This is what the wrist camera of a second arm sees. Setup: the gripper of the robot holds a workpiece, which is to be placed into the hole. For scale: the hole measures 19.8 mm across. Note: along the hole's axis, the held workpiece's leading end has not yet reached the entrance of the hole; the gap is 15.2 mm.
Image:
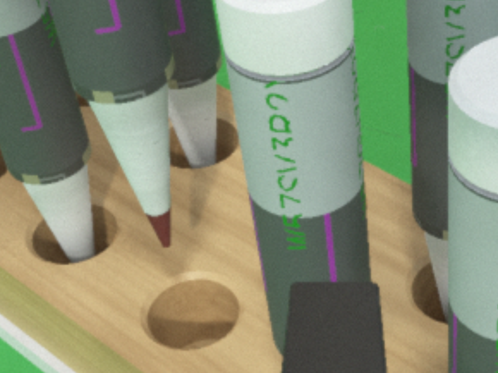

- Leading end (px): (166, 244)
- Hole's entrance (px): (192, 309)
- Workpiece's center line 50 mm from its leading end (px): (115, 40)
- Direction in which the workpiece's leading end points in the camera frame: [0.09, 0.67, 0.73]
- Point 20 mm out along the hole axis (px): (175, 242)
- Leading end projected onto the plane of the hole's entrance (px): (179, 294)
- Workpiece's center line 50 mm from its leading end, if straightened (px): (115, 40)
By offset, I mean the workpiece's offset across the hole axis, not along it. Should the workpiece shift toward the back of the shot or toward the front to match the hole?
Toward the front
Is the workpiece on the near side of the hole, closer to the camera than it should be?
No
